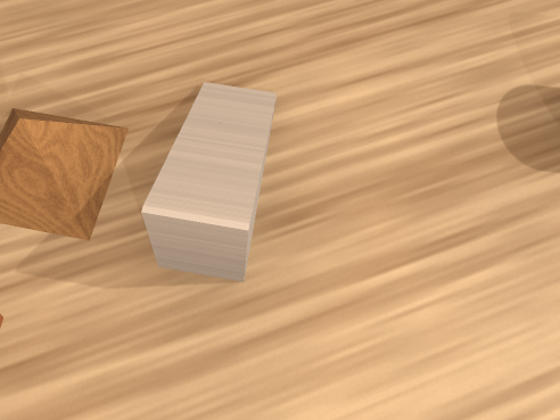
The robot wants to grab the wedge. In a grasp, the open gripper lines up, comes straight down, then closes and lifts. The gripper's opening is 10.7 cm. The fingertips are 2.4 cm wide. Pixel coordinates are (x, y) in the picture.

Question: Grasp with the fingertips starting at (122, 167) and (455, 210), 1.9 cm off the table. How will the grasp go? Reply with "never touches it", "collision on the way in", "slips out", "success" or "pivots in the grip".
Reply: success
